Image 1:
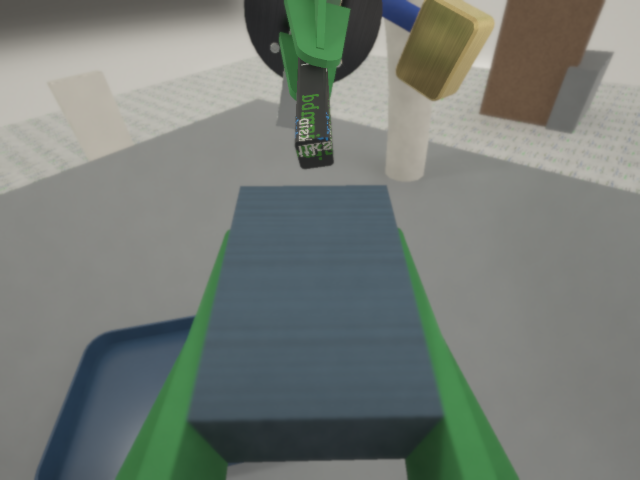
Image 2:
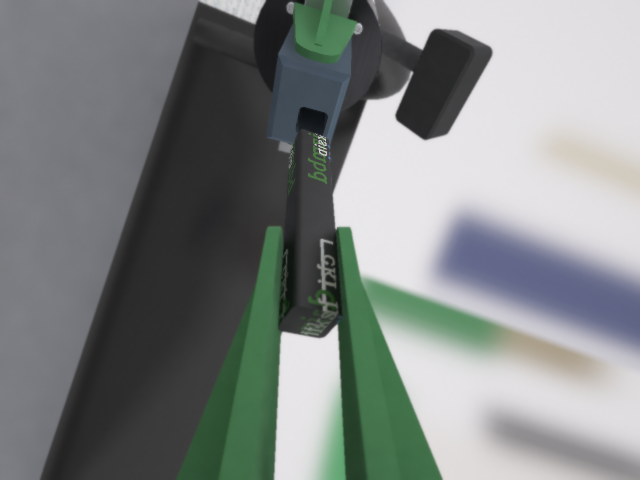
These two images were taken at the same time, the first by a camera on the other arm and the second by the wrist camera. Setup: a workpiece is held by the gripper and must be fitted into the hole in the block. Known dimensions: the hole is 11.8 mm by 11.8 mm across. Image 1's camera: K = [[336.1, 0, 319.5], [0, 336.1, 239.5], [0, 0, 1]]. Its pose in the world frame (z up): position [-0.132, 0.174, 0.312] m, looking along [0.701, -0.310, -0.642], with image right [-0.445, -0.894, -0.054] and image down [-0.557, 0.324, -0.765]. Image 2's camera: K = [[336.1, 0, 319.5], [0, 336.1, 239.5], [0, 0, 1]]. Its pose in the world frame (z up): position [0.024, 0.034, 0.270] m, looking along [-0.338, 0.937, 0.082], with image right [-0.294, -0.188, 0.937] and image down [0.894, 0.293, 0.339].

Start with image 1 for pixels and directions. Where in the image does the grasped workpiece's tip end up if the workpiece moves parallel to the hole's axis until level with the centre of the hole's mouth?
[315, 209]
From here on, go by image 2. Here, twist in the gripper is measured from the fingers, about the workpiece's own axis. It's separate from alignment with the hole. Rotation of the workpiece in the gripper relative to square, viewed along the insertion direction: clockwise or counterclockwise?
Clockwise
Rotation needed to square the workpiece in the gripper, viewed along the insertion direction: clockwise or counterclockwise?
Counterclockwise
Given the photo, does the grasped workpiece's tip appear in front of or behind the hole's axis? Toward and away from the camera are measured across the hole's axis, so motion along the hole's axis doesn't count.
in front
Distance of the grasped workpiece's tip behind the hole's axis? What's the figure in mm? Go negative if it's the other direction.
-4
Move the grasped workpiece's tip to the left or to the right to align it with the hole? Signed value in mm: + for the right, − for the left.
-1
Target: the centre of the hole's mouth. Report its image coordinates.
[311, 123]
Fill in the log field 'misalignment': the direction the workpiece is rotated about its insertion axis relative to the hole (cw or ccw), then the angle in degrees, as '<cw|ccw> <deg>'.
cw 10
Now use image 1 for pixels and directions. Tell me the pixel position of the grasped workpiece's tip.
[314, 154]
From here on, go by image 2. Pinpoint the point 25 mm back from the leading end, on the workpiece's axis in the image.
[309, 193]
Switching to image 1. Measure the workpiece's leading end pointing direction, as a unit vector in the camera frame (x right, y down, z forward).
[0.02, 0.79, -0.61]
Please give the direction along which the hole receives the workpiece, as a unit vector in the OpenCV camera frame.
[0.02, 0.73, -0.68]
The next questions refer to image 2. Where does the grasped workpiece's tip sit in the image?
[309, 147]
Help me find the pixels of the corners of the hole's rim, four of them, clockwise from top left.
[300, 105], [329, 113], [321, 139], [294, 132]
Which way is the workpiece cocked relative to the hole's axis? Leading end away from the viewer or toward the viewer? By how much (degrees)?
0°
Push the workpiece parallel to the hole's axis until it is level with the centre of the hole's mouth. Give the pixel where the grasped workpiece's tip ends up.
[315, 113]
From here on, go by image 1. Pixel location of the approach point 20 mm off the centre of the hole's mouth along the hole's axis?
[300, 166]
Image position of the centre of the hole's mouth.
[298, 210]
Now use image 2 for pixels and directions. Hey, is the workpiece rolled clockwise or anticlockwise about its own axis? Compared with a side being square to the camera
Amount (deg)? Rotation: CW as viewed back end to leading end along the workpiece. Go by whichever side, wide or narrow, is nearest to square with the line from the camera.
22° clockwise
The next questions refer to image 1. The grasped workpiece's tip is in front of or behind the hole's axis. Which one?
in front
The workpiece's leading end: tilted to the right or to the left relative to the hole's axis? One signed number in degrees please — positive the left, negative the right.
0
